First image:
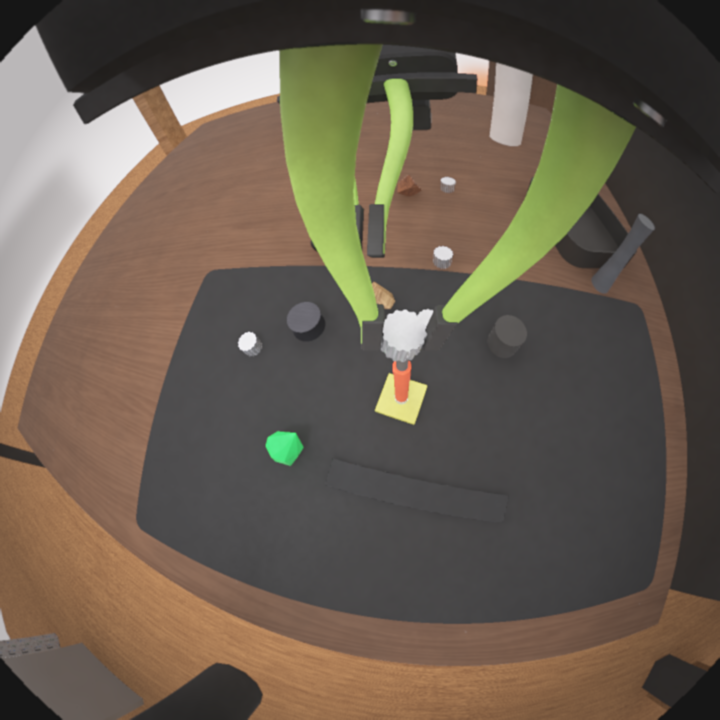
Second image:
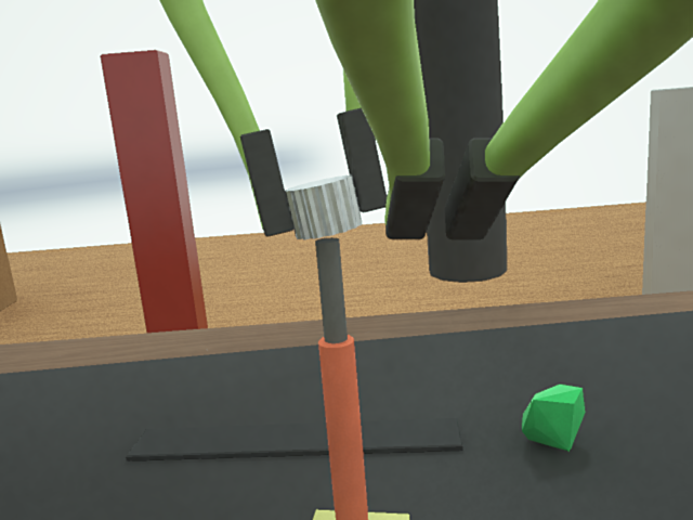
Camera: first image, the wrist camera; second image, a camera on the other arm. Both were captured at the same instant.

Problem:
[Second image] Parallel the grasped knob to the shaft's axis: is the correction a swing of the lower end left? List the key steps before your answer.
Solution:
Lower end at x=329, y=230
10 mm back along its center line: x=321, y=197
If it were straight, that would be at x=326, y=197
The difference has a component of 4.7 px left
At about 3.4 px/mm, that's 4.7 / 3.4 = 1.4 mm
Its upper end leans asin(1.4 / 10) = 8° that way, so its lower end points right
Final answer: yes

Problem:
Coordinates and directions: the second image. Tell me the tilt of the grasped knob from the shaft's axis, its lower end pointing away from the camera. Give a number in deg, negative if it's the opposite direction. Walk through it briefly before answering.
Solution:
If it were straight, the grasped knob would be seen about 79° from end-on
It's seen about 81° from end-on
Its upper end leans 81 - 79 = 2° farther from the camera, so its lower end points closer to the camera
Final answer: -2
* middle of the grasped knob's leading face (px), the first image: x=400, y=342
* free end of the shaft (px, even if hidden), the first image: x=402, y=343
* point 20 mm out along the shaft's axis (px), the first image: x=402, y=323
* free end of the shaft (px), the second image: x=327, y=240
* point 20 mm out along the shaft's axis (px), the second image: x=321, y=172
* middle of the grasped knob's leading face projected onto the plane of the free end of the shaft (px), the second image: x=330, y=239
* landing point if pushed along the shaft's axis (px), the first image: x=400, y=344

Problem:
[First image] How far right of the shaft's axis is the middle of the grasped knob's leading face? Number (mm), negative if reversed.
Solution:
-1.0

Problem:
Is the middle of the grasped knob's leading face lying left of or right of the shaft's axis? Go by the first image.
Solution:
left
